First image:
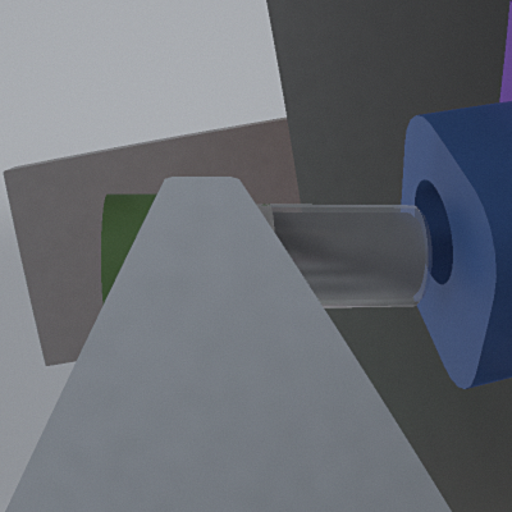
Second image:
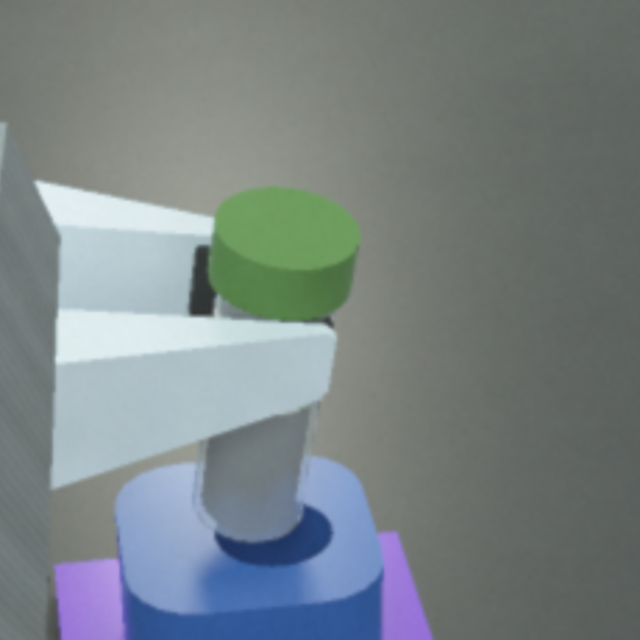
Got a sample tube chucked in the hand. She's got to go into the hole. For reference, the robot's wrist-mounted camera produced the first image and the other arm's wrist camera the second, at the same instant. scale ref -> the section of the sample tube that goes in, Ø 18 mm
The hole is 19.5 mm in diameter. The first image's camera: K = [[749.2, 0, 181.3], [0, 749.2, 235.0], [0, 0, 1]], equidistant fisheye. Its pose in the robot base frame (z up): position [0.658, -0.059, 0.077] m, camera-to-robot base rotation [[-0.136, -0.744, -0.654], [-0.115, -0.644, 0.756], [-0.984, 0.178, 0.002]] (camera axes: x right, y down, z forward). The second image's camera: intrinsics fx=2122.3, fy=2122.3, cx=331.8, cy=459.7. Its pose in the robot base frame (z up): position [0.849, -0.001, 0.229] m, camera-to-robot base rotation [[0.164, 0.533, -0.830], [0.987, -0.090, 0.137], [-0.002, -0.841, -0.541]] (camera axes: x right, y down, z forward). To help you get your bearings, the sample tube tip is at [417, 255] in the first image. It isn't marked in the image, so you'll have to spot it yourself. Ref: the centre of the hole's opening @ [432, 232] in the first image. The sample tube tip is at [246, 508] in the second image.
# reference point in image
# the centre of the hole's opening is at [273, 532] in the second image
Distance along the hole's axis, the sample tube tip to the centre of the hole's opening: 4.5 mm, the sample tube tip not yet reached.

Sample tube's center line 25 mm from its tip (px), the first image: [279, 256]
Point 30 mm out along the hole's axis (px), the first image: [273, 262]
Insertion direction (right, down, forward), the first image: [0.98, -0.18, 0.00]
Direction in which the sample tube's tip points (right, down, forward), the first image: [1.00, 0.00, 0.00]
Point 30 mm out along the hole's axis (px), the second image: [270, 373]
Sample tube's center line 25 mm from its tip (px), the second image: [264, 387]
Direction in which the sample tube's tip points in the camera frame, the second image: [-0.13, 0.77, 0.63]
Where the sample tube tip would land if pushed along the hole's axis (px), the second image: [247, 531]
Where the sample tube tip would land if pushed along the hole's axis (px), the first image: [440, 251]

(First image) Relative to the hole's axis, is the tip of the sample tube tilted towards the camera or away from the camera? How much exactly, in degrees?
1 degree away

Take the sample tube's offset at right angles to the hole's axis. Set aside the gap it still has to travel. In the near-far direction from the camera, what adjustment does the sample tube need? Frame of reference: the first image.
Move it farther from the camera.

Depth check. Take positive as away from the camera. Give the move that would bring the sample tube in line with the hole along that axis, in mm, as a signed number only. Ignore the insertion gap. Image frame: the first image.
+2

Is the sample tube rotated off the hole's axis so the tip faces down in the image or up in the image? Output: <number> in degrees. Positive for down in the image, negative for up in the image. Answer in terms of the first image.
+10

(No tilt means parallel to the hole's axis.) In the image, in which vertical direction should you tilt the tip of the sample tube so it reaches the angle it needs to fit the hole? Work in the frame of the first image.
Up

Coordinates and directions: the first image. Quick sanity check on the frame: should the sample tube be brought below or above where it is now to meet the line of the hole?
Above
